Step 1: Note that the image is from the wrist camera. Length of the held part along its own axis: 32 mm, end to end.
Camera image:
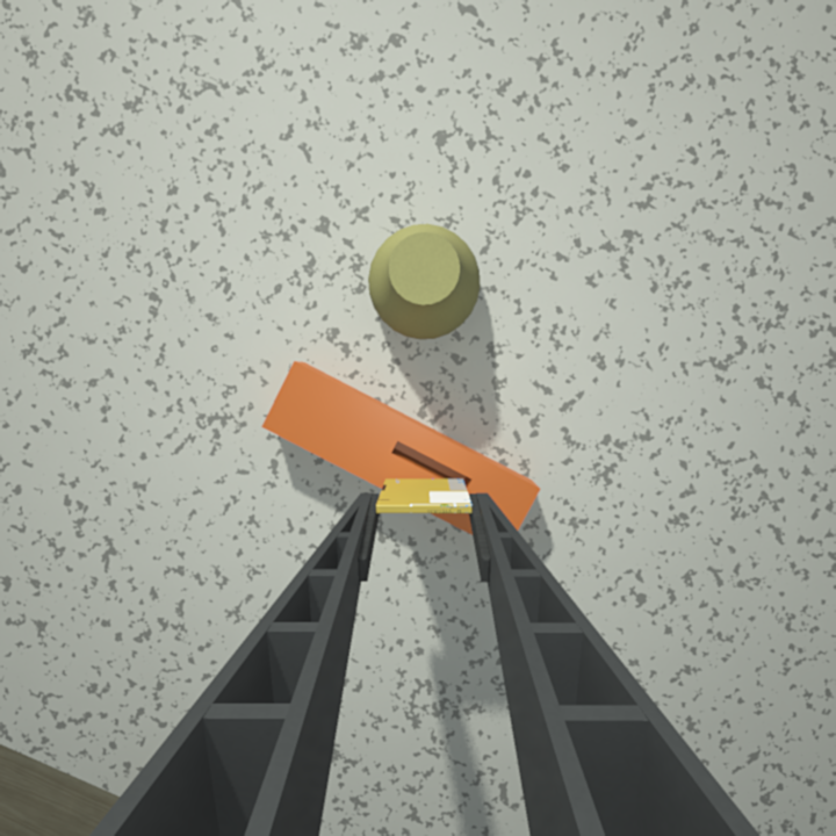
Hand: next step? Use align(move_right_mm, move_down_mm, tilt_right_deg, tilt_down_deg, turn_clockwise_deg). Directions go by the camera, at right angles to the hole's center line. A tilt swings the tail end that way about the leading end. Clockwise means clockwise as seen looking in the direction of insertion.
align(2.3, -4.8, 0, -1, 28)

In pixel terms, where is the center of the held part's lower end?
(424, 482)

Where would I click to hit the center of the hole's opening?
(431, 466)

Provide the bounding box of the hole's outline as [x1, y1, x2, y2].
[391, 440, 472, 491]

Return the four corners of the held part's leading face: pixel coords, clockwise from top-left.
(385, 478), (462, 478), (462, 485), (385, 485)

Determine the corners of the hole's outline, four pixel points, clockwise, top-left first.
(397, 440), (472, 479), (465, 491), (391, 453)

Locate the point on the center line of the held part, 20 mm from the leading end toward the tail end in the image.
(424, 497)

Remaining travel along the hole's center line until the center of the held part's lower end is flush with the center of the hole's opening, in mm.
Can't tell exactly from nearly end-on: probably 0 to 14 mm. A look from the side would settle it.

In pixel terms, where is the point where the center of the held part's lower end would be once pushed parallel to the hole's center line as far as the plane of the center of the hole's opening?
(424, 481)
